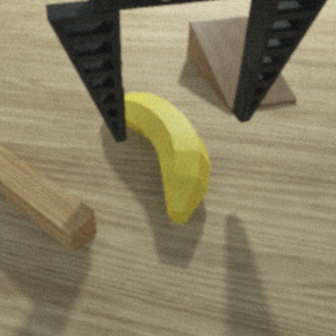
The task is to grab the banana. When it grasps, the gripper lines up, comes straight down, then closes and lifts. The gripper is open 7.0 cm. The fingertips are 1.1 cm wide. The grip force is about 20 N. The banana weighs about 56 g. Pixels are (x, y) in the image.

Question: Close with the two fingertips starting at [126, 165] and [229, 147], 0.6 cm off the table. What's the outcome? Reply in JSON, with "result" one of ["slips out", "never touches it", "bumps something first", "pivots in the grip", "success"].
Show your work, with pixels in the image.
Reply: Way in: clear.
The fingers overlap it by 2.1 cm from their tips.
Width at the pads: 3.0 cm
Once gripped, the pads press on it head-on.
Weight: about 56 g
Center of mass: [164, 137], 1.6 cm horizontally from the middle of where it's gripped
The pads can hold that.
Answer: {"result": "success"}
